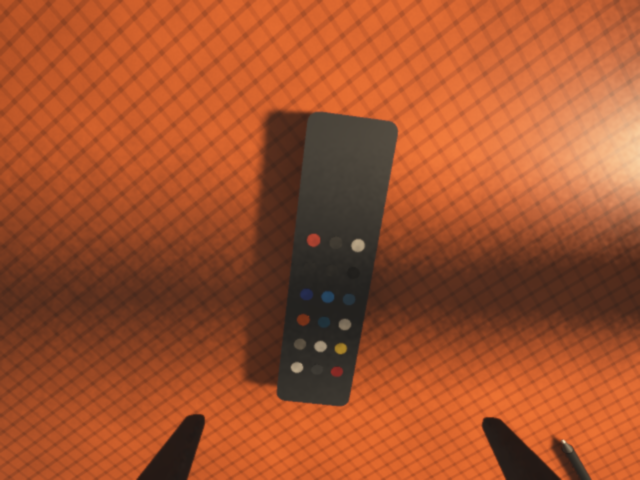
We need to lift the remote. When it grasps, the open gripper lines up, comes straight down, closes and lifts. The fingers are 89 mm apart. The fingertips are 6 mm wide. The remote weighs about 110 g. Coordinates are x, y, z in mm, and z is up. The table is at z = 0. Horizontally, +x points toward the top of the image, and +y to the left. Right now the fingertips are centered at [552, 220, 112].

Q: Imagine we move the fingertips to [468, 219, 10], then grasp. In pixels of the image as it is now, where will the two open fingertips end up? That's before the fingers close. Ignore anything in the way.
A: [263, 408] and [401, 409]

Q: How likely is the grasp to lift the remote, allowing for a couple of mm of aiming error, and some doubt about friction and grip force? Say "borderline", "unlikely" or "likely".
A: unlikely

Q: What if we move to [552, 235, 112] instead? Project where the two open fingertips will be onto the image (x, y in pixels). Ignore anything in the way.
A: [155, 420] and [433, 423]

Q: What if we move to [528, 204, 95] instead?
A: [263, 439] and [496, 441]

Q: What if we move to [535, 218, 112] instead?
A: [213, 461] and [479, 463]

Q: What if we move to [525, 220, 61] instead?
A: [241, 386] and [429, 388]

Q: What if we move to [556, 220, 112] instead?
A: [203, 409] and [483, 412]

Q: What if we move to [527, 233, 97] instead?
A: [186, 445] and [422, 447]

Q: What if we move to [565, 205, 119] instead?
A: [243, 405] and [547, 408]

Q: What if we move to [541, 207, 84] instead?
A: [258, 391] and [481, 394]
